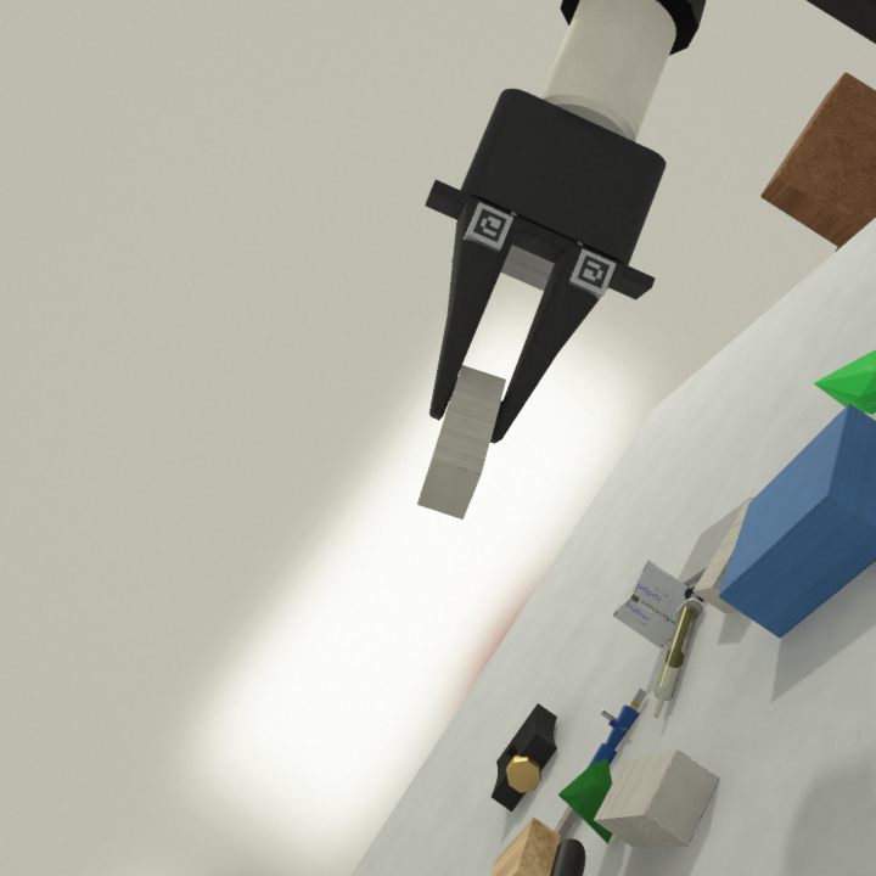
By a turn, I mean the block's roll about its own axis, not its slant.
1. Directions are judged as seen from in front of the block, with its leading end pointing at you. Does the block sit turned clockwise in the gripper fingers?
no
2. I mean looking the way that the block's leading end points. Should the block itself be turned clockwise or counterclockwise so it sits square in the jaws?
counterclockwise
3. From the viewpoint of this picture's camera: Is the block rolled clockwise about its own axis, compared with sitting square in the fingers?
no
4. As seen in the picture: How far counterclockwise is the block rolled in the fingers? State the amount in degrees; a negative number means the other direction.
7
